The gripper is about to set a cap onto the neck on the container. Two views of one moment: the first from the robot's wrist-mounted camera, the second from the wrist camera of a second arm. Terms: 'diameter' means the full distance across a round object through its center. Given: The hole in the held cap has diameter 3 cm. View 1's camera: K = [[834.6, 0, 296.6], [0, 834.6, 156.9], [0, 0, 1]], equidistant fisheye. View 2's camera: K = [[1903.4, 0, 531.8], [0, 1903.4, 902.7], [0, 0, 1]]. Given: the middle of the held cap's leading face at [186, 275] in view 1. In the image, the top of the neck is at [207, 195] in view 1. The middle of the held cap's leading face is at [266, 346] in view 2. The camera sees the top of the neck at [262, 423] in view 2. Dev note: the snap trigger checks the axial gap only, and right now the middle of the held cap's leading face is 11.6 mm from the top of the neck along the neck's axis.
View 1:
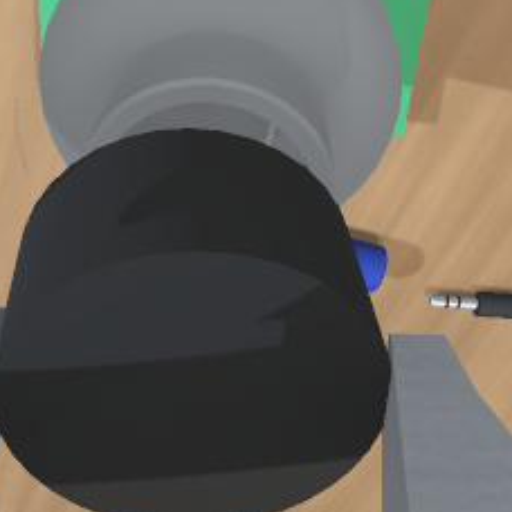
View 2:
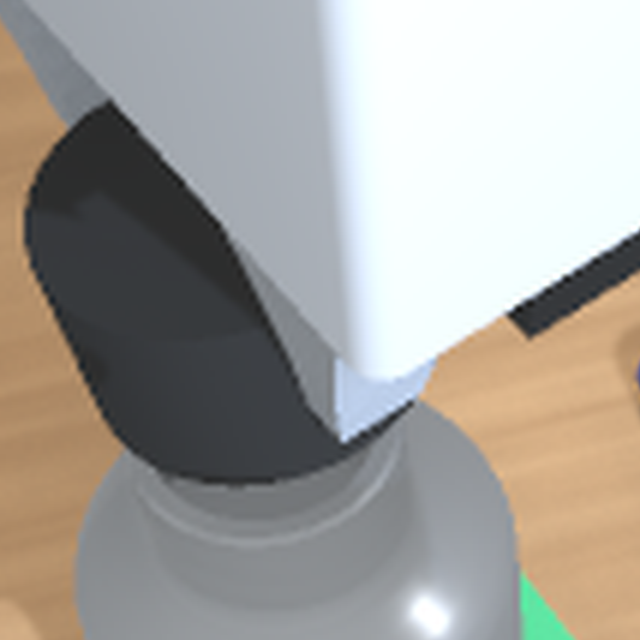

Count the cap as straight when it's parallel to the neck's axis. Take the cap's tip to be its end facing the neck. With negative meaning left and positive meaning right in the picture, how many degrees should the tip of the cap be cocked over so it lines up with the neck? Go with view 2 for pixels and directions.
-4°

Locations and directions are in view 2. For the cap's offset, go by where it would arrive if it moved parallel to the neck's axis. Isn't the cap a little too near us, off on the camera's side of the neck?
Yes

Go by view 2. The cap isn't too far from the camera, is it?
No, it isn't.

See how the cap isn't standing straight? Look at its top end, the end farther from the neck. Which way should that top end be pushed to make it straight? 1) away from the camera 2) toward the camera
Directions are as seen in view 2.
2

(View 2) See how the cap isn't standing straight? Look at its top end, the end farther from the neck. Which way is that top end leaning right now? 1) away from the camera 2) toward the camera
1
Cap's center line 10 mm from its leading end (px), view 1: [189, 342]
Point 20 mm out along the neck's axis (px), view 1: [194, 320]
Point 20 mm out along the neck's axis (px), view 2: [227, 285]
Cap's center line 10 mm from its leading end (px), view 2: [239, 268]
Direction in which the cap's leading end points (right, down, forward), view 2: [0.12, 0.45, 0.89]
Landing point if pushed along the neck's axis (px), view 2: [284, 423]
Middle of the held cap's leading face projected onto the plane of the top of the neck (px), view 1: [194, 208]
